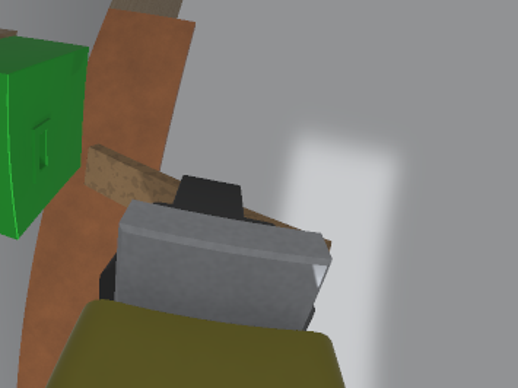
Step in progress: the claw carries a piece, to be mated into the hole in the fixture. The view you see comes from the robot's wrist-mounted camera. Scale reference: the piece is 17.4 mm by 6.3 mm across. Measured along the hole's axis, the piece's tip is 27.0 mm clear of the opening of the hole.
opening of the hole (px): [43, 150]
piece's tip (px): [90, 164]
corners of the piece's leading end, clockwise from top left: [88, 146], [98, 143], [93, 180], [83, 184]
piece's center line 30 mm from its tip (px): [149, 193]
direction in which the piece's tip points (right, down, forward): [-0.91, -0.33, 0.27]
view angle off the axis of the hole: 64°
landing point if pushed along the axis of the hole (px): [35, 150]
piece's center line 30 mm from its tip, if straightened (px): [159, 179]
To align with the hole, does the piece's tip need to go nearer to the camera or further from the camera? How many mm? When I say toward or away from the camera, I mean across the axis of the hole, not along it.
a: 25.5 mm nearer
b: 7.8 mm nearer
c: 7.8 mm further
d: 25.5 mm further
c
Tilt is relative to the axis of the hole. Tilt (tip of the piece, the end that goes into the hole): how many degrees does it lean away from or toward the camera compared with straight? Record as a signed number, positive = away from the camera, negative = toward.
17°
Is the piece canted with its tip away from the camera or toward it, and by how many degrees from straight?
Tip away from the camera, 17°
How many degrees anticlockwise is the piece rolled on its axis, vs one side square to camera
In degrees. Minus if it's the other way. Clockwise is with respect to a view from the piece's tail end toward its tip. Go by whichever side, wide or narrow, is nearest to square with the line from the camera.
31
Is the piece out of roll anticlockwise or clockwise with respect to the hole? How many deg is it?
clockwise, 5°
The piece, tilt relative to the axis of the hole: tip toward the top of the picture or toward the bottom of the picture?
up
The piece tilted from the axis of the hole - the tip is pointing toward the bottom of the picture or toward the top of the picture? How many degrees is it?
up, 11°
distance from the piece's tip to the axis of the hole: 7.8 mm
